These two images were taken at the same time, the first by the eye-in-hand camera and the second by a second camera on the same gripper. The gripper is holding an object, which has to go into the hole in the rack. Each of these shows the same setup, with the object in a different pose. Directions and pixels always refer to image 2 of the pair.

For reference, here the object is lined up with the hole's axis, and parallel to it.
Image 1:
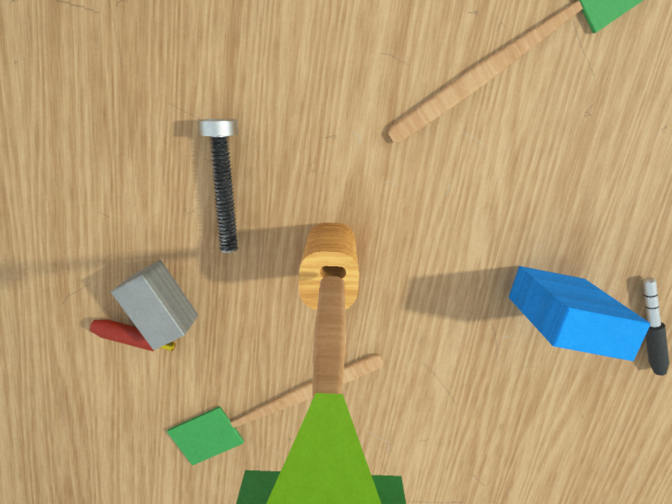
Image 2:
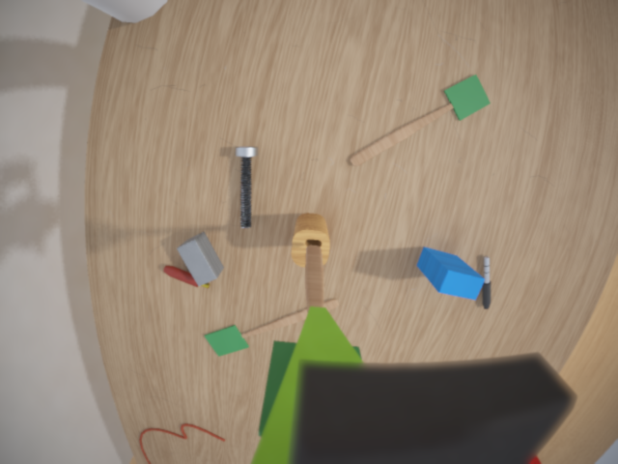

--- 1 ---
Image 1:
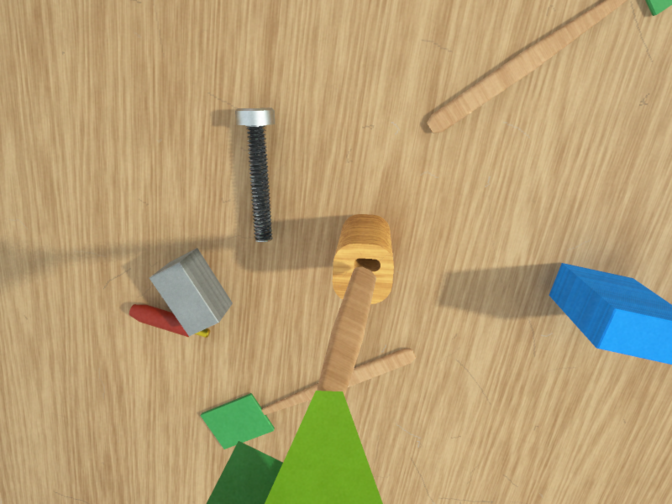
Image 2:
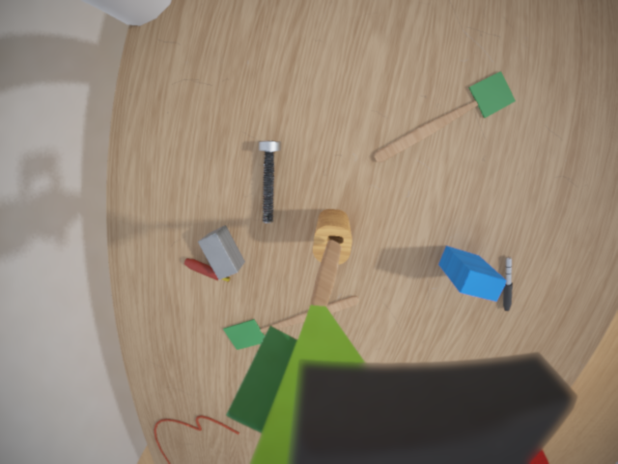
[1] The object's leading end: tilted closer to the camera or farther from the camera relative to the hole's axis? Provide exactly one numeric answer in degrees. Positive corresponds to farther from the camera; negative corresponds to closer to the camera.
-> -0.9
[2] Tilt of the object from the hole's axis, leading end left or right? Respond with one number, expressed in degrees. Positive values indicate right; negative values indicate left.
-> 5.1
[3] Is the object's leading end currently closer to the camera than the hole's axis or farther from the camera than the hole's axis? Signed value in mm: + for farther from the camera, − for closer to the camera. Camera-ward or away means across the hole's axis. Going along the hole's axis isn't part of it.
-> -0.1
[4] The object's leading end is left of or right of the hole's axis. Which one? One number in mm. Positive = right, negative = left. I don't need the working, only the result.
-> -0.4
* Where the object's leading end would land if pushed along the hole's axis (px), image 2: (334, 239)

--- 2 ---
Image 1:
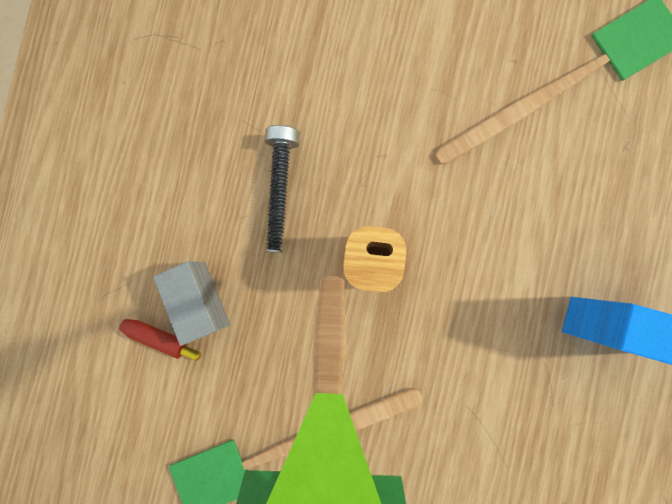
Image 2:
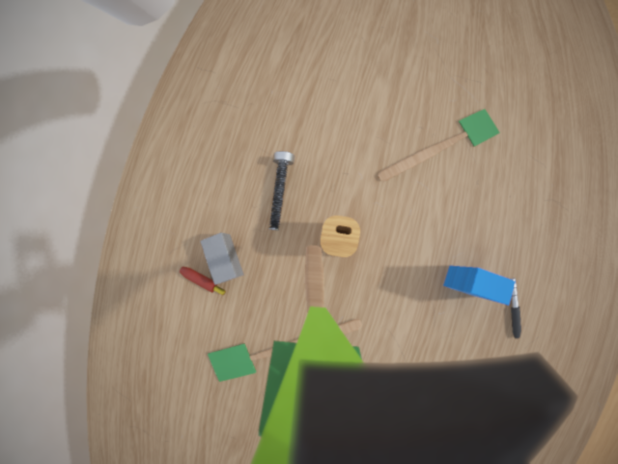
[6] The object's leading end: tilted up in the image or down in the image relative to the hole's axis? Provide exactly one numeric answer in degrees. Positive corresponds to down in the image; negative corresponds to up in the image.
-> -20.7
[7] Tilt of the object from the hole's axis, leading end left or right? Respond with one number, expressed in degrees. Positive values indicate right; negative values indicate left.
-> -2.8
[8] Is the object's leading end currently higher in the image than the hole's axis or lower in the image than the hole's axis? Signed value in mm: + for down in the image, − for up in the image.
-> 12.0
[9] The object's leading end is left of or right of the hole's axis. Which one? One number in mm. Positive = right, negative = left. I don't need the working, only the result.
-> -20.6
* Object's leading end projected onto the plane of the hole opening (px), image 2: (314, 247)

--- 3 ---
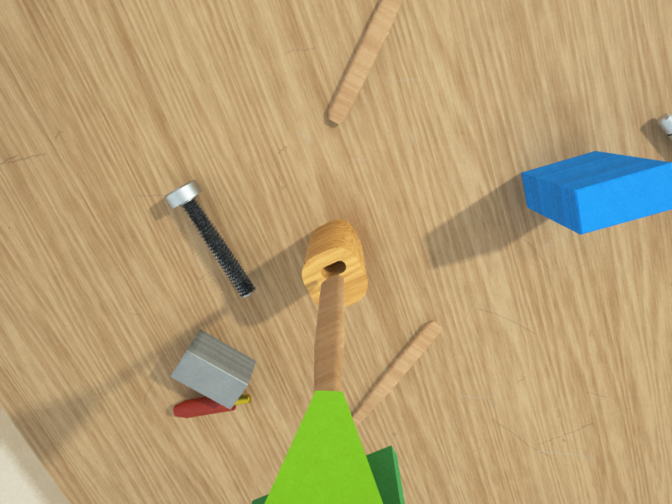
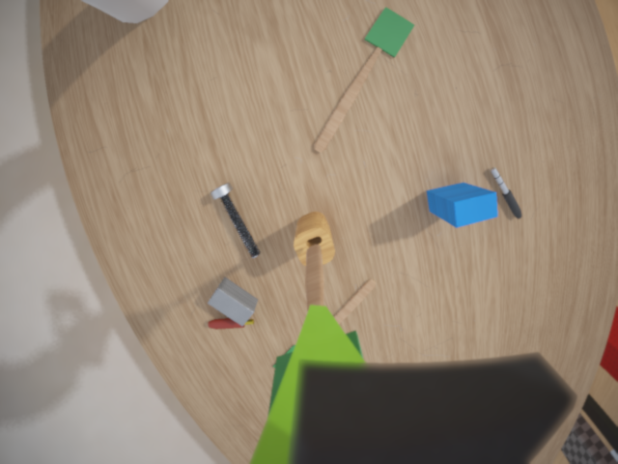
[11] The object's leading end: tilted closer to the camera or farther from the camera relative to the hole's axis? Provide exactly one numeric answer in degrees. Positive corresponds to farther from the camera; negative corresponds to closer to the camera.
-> 0.0
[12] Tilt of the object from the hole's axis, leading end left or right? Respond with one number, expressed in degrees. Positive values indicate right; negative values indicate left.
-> 0.0
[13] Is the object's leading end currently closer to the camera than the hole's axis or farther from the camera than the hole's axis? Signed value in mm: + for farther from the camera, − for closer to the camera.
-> 0.6
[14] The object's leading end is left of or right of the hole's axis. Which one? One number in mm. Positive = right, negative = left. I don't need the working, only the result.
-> -0.4
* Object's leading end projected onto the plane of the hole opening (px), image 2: (313, 242)
